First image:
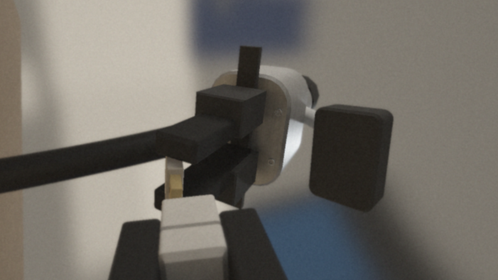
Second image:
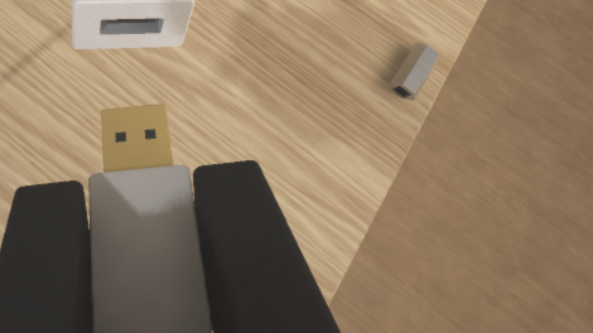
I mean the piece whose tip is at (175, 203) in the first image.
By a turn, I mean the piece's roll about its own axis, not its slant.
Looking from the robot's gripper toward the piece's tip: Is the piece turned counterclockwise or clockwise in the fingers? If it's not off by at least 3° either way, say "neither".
neither
